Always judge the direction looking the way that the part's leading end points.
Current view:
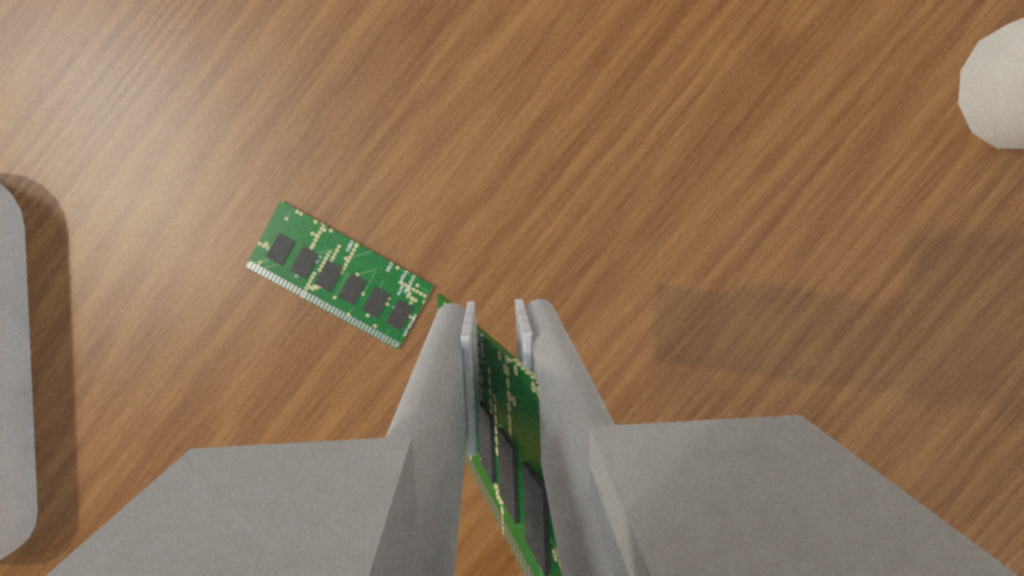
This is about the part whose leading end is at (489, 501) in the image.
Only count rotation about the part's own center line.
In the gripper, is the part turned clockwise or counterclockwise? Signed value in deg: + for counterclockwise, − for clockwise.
16
